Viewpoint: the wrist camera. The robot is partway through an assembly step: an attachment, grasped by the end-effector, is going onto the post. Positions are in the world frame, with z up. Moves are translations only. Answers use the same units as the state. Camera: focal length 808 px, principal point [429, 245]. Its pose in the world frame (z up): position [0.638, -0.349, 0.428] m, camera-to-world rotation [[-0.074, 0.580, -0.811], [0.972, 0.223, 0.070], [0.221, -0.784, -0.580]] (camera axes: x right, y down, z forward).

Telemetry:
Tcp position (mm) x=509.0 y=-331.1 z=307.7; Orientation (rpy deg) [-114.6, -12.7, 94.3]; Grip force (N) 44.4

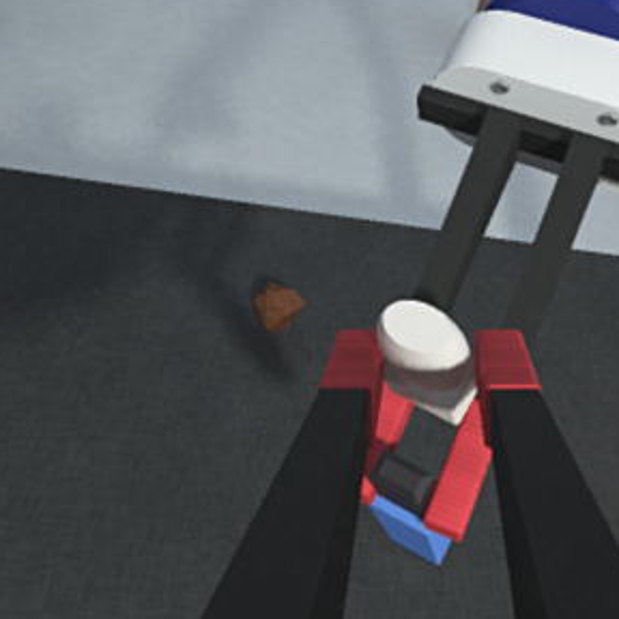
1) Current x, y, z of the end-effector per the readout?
x=509.0 y=-331.1 z=307.7
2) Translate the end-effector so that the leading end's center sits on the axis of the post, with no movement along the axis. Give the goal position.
x=525.7 y=-336.4 z=297.2
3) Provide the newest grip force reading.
44.4 N
